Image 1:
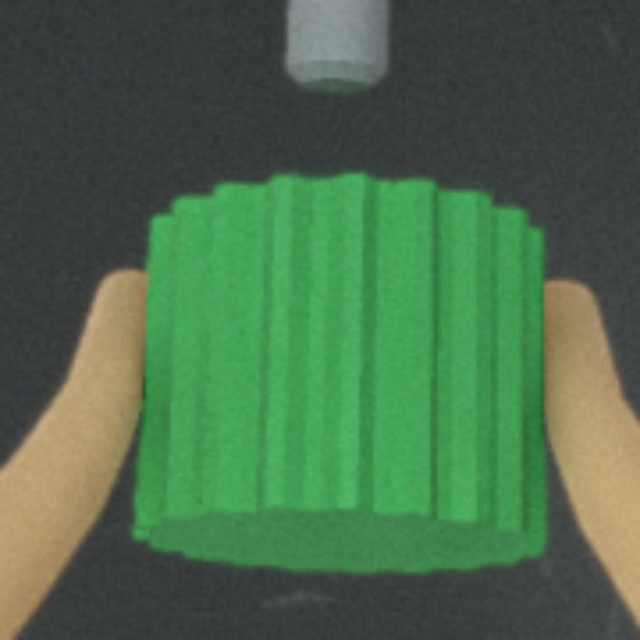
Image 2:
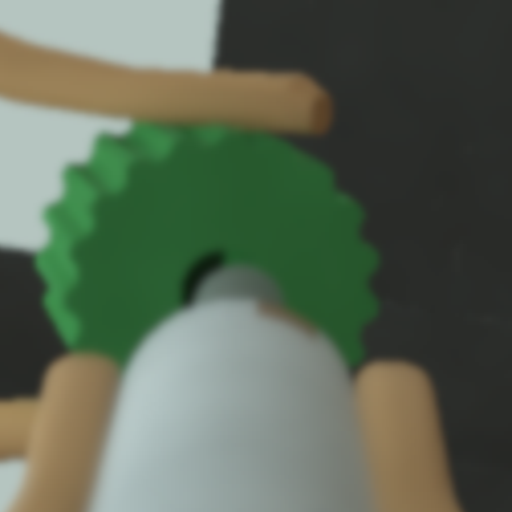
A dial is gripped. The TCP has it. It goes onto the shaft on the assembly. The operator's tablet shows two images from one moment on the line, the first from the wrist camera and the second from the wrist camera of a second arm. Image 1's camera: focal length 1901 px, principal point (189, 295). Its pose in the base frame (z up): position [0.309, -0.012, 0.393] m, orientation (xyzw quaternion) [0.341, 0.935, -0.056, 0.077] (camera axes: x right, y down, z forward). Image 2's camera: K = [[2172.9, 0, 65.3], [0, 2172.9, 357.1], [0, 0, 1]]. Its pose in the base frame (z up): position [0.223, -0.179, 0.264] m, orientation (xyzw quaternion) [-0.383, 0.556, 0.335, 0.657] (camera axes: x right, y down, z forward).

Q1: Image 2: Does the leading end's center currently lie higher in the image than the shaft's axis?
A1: No
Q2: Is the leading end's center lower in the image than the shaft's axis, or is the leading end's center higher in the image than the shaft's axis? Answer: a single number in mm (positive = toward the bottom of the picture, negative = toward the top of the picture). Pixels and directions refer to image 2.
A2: 0.9
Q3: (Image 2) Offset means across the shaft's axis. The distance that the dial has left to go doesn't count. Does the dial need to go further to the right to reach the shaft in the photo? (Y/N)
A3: Y
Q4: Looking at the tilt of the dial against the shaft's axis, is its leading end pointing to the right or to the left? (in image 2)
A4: Right
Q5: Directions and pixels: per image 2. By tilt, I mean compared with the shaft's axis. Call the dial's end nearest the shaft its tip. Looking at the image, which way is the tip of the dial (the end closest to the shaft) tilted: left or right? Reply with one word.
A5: right
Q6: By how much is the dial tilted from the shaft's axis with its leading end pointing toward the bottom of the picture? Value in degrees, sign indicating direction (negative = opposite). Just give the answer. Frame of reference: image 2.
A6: -1
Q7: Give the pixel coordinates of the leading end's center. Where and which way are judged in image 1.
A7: (344, 240)
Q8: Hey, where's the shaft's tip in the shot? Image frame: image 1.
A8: (335, 85)
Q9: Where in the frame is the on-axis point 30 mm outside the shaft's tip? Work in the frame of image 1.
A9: (319, 534)
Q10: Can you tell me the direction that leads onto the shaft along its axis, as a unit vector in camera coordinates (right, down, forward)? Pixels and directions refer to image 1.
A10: [0.04, -1.00, 0.08]
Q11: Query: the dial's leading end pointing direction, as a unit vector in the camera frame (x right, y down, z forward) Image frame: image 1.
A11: [0.04, -0.96, 0.28]
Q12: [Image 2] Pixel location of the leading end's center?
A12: (223, 292)
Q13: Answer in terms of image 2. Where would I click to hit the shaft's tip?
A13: (239, 307)
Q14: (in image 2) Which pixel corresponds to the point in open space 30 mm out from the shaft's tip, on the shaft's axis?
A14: (241, 240)
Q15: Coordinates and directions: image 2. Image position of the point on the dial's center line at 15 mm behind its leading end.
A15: (190, 260)
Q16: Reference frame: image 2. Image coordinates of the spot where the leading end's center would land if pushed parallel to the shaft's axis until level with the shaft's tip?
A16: (221, 319)
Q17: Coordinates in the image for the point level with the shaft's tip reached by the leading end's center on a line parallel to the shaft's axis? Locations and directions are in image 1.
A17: (350, 82)
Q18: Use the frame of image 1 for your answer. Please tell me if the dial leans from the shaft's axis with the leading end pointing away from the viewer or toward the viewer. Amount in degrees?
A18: Away, 12 deg
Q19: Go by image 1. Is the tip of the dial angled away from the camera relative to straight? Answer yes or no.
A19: yes
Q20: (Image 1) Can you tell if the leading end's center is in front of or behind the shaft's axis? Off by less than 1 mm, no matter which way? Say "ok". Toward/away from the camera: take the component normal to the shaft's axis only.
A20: In front
